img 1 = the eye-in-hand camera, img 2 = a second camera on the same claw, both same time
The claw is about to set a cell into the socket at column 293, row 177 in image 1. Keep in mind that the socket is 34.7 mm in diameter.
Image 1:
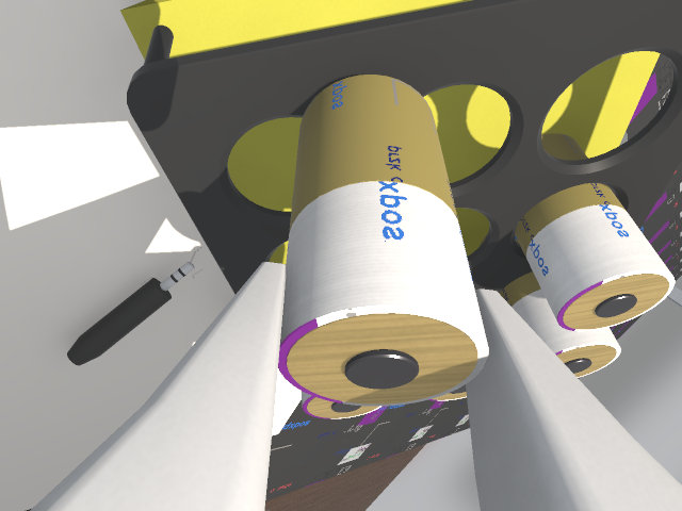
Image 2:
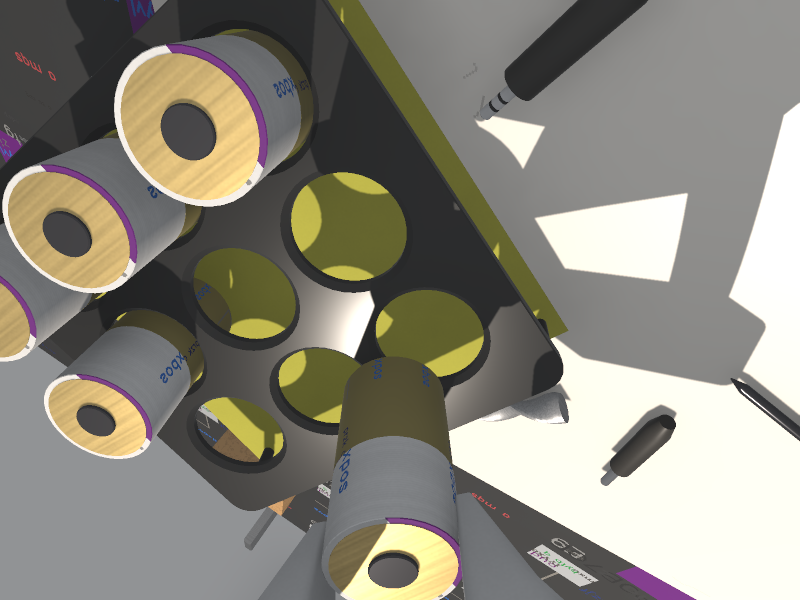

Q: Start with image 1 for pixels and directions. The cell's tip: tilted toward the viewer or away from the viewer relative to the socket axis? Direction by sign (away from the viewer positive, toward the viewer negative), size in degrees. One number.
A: 3

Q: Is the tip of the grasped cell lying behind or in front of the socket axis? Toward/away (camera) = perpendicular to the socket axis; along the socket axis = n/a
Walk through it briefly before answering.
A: Image 1: tip at (366, 137), socket at (293, 177)
Image 2: tip at (393, 397), socket at (428, 341)
Let g be the gap along the axis, d the offset away from image 1's camera, and s the offset to the right in image 1
s ≈ 20.3 mm
In image 1 it looks -8.2 mm out along the axis: 0.66 g + 0.75 d - 0.09 s = -8.2
In image 2 it looks 19.6 mm out along the axis: 0.57 g - 0.65 d + 0.51 s = 19.6
Solving: g = 3.3 mm, d = -11.4 mm
Final answer: in front

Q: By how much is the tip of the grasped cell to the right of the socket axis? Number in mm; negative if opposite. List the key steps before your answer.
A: Tip at (366, 137), socket at (293, 177)
Gap along the axis ≈ 3.4 mm
Pushed straight in, it lands at (364, 129)
Its miss has a component of 78.4 px to the right
Scale that way ≈ 3.85 px/mm
Offset = 78.4 / 3.85 = 20.4 mm
Final answer: 20.4

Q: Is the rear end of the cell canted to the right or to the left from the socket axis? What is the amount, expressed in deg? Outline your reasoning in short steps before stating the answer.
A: Tip at (366, 137)
50 mm back along its center line: (377, 308)
If it were straight, that would be at (412, 311)
The difference has a component of 34.2 px to the left
At about 5.73 px/mm, that's 34.2 / 5.73 = 6.0 mm
Its rear end leans asin(6.0 / 50) = 7° that way, so its tip points to the right
Final answer: left, 7°
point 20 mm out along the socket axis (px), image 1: (298, 232)
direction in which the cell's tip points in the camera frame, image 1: [0.00, -0.76, 0.65]
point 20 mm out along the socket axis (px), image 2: (423, 381)
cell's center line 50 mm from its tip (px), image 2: (393, 527)
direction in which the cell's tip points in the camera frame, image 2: [0.00, -0.47, 0.88]
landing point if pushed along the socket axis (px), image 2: (395, 390)

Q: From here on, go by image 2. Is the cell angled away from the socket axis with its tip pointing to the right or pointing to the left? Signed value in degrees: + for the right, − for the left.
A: -7

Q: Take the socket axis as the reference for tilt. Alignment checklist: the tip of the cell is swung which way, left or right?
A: left
